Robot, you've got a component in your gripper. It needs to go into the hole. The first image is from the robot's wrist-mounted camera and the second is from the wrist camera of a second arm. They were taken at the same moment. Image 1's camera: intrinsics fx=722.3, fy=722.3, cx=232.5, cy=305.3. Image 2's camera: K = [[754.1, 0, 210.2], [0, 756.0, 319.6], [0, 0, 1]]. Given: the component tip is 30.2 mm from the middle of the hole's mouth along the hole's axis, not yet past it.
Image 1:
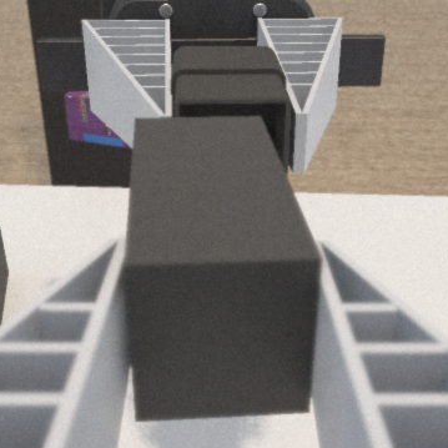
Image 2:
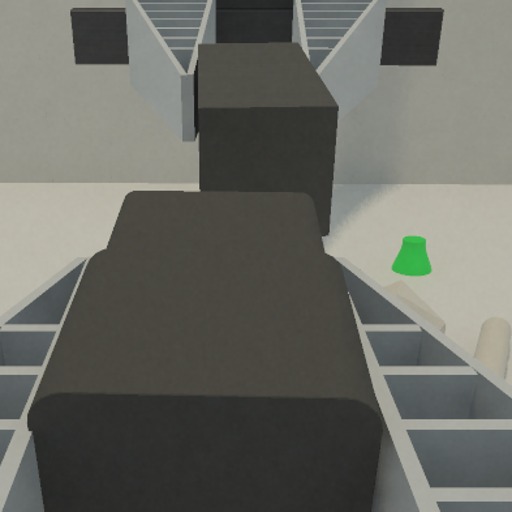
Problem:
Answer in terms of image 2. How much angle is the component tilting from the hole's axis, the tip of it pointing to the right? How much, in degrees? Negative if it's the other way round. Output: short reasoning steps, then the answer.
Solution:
Tip at [266, 174]
50 mm back along its center line: [250, 106]
If it were straight, that would be at [260, 105]
The difference has a component of 10.2 px to the left
At about 4.11 px/mm, that's 10.2 / 4.11 = 2.5 mm
Its back end leans asin(2.5 / 50) = 3° that way, so its tip points to the right
Answer: 3

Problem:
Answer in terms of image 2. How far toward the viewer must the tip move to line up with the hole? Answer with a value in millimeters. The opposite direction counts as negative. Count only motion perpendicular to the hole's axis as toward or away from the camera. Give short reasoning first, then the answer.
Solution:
Image 2: tip at [266, 174], hole at [218, 276]
Image 1: tip at [199, 176], hole at [232, 155]
Let g be the gap along the axis, d the offset away from image 2's camera, and s the offset to the right in image 2
s ≈ 8.5 mm
In image 2 it looks 19.3 mm out along the axis: 0.45 g - 0.89 d + 0.07 s = 19.3
In image 1 it looks 3.4 mm out along the axis: 0.33 g + 0.93 d - 0.15 s = 3.4
Solving: g = 30.3 mm, d = -5.7 mm
Answer: -5.7
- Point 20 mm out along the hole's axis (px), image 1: [236, 185]
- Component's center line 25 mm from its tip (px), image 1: [206, 227]
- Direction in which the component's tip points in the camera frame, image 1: [-0.09, -0.51, 0.85]
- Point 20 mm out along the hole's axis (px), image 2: [220, 225]
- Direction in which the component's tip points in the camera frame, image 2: [0.02, 0.50, -0.87]
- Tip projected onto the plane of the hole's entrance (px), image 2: [272, 242]
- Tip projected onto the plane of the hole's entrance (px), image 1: [198, 132]

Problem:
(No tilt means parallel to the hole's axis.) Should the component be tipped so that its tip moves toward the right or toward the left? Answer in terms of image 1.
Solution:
Its tip should move toward the right.

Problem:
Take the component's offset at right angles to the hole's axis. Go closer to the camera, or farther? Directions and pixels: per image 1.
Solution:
Farther.

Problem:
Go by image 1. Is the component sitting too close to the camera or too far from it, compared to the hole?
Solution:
Too close
